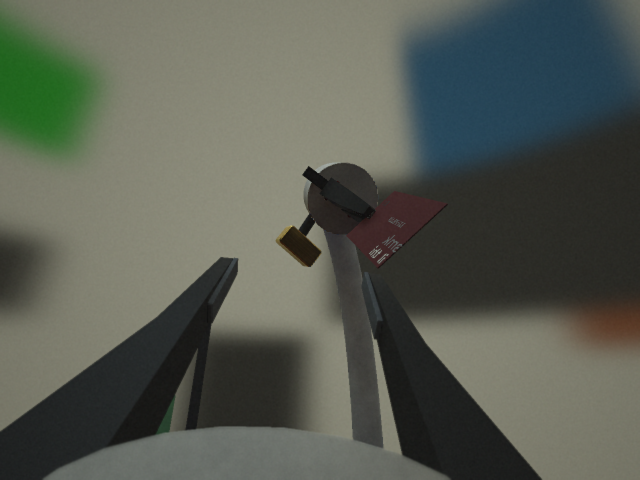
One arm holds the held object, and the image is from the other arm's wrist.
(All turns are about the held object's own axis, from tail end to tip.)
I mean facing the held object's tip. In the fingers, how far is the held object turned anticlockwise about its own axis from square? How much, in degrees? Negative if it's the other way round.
-11
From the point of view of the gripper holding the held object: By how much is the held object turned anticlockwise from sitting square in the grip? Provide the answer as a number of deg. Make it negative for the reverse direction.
11
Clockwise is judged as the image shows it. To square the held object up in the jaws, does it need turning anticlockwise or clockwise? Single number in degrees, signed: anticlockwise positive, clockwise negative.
11
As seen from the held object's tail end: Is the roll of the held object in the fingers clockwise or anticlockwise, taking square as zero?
Anticlockwise
